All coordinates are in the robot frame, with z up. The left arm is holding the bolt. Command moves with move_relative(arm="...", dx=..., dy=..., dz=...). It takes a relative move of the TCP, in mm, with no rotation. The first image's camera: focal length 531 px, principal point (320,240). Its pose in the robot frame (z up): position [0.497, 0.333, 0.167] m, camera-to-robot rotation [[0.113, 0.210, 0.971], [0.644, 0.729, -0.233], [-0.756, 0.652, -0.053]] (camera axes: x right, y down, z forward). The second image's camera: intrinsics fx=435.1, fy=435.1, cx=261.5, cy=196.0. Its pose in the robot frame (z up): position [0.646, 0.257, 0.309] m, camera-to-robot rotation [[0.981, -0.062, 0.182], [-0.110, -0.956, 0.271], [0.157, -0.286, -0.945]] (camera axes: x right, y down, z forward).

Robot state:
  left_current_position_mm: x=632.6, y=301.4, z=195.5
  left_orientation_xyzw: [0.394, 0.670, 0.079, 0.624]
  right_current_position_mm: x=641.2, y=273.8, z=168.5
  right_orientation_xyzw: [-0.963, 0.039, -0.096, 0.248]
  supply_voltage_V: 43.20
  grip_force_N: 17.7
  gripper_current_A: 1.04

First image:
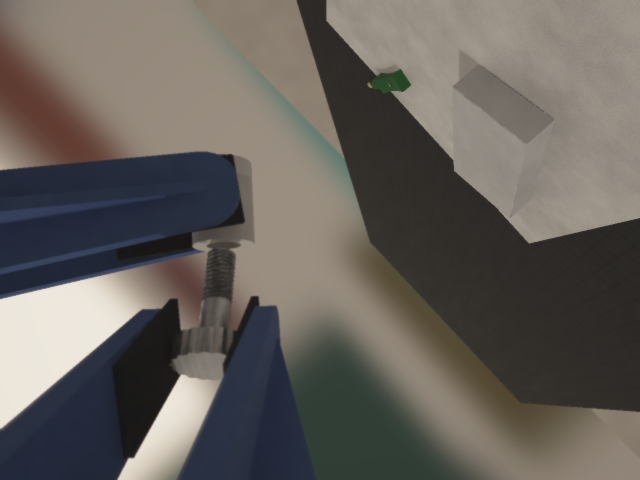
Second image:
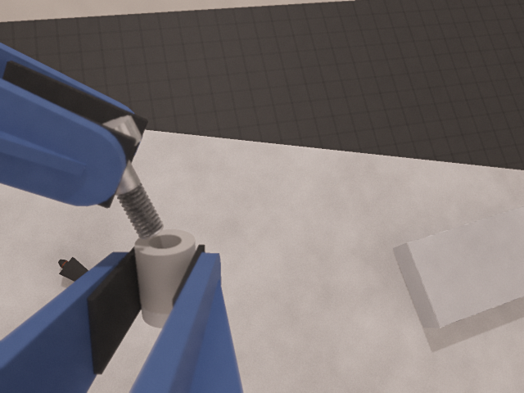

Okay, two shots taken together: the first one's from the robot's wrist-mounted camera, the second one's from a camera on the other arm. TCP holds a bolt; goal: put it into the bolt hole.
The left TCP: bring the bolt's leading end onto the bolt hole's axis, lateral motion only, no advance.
move_relative(arm="left", dx=3.5, dy=-0.2, dz=0.3)

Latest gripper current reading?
1.04 A
